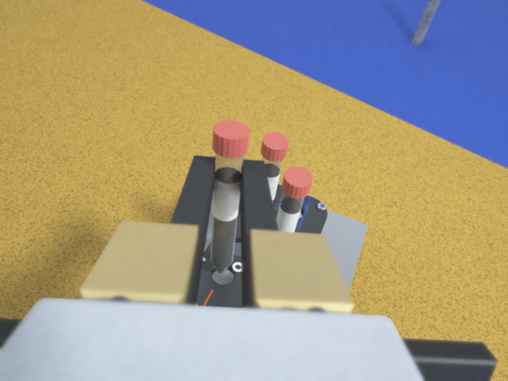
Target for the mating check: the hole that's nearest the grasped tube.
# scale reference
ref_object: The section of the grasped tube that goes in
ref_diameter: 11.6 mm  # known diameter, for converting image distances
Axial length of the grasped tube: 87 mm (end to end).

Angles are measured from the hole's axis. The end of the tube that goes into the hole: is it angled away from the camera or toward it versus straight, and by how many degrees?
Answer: Toward the camera, 8°

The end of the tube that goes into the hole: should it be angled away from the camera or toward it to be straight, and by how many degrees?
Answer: Away from the camera, 8°

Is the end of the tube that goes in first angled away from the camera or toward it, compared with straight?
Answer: toward

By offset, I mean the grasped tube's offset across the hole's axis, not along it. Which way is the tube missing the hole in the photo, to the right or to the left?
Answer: It's missing it to the left.

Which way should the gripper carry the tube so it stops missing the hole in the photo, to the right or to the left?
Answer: It should carry it to the right.

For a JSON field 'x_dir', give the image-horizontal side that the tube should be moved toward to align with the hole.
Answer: right
